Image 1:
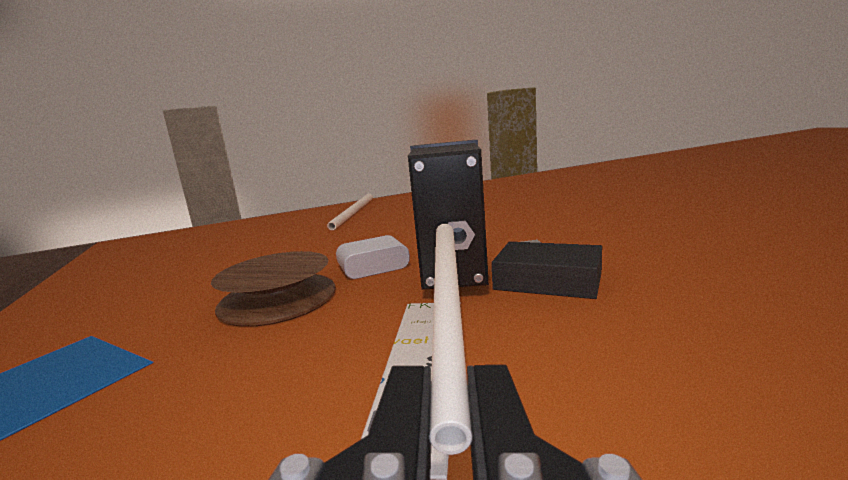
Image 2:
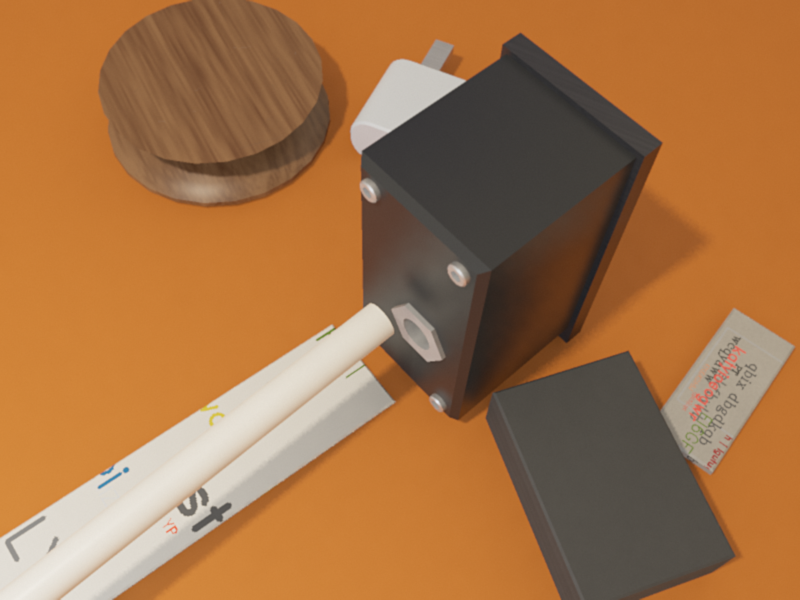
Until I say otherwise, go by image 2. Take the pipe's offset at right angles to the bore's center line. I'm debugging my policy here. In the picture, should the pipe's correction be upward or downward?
Downward
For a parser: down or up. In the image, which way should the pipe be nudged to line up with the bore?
down
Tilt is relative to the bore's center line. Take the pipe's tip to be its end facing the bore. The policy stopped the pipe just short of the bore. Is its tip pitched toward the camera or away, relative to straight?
Its tip is pitched toward the camera.
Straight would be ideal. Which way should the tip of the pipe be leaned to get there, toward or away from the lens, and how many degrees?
Away from the lens, 2°
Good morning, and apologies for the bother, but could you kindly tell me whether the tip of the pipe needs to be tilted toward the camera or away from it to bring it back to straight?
Away
